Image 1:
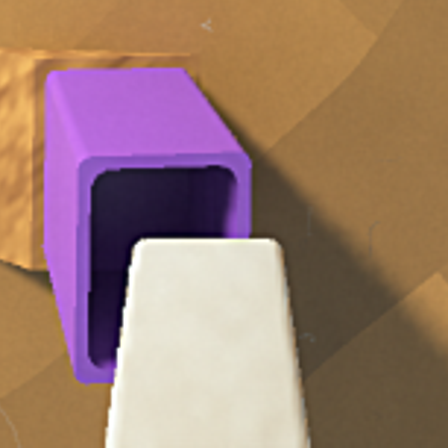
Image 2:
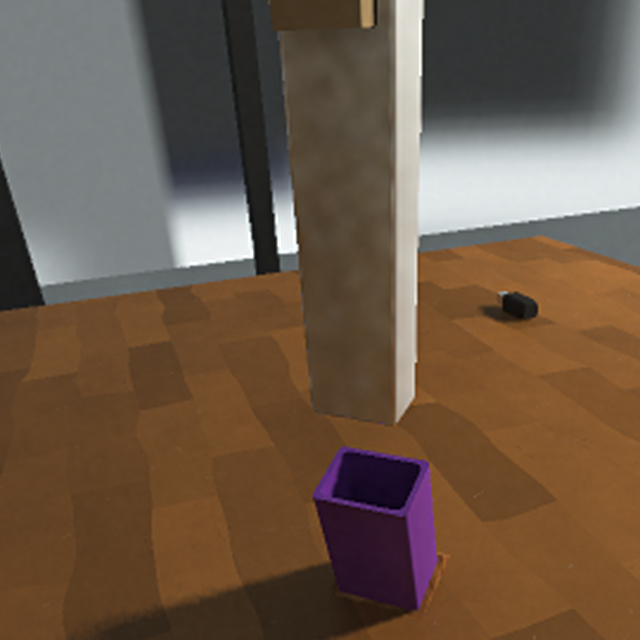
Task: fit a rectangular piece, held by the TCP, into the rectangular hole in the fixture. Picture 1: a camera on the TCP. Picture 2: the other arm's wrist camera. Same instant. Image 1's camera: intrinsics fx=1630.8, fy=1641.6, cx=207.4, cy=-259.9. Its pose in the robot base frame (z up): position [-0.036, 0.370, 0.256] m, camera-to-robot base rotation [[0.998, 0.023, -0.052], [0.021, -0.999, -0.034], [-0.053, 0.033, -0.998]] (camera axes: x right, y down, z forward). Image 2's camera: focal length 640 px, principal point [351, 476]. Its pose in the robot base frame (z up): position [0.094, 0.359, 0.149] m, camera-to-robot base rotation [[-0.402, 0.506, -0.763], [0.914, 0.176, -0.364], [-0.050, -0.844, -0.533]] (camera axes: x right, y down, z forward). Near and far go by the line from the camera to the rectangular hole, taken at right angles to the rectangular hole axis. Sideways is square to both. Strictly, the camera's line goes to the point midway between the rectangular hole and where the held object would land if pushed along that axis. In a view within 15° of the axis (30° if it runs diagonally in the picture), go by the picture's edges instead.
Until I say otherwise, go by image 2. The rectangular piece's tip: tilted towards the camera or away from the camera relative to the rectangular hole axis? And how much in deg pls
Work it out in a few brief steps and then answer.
If it were straight, the rectangular piece would be seen about 52° from end-on
It's seen about 61° from end-on
Its back end leans 61 - 52 = 9° away from the camera, so its tip points towards the camera
So: Towards, 9°

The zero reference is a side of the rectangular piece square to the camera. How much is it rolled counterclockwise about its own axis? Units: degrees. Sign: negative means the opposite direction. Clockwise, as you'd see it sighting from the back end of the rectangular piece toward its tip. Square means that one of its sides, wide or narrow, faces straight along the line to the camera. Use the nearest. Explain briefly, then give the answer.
Across its tip, its midline runs from [326, 399] to [401, 412]
Square to the camera, that would run from [323, 407] to [404, 404]
So it's rolled about 22° clockwise
So: -22

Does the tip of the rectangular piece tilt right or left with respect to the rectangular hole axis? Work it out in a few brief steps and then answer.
Tip at [363, 405]
50 mm back along its center line: [357, 202]
If it were straight, that would be at [332, 216]
The difference has a component of 27.8 px right
At about 4.76 px/mm, that's 27.8 / 4.76 = 5.8 mm
Its back end leans asin(5.8 / 50) = 7° that way, so its tip points left
So: Left

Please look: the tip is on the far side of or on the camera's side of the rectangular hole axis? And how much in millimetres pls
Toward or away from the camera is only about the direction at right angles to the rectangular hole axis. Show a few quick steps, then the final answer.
Image 2: tip at [363, 405], rectangular hole at [371, 479]
Image 1: tip at [207, 341], rectangular hole at [163, 267]
Let g be the gap along the axis, d the offset away from image 2's camera, and s the offset to the right in image 2
s ≈ 1.3 mm
In image 2 it looks 19.2 mm out along the axis: 0.71 g + 0.71 d = 19.2
In image 1 it looks 1.2 mm across the axis (right is positive): -1.0 d - 0.06 s = 1.2
Solving: g = 28.3 mm, d = -1.3 mm
So: Camera's side, 1.3 mm

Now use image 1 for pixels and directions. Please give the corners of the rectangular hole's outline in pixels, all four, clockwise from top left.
[90, 169], [238, 164], [234, 362], [87, 371]

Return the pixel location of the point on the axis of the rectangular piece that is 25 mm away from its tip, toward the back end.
[207, 436]

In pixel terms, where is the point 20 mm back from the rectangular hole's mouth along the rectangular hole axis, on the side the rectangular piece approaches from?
[190, 327]

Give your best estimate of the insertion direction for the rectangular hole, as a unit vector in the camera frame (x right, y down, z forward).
[-0.18, -0.04, 0.98]

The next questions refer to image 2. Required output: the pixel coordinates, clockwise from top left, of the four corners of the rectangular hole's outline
[343, 450], [423, 464], [402, 511], [318, 494]

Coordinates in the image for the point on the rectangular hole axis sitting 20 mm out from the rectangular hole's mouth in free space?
[362, 427]

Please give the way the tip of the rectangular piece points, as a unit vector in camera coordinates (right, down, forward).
[0.04, 0.81, 0.58]

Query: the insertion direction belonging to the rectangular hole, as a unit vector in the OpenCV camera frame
[0.14, 0.70, 0.70]

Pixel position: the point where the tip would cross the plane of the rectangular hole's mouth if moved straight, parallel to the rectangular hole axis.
[376, 481]

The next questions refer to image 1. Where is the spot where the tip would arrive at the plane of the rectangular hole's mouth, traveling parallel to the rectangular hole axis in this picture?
[167, 253]
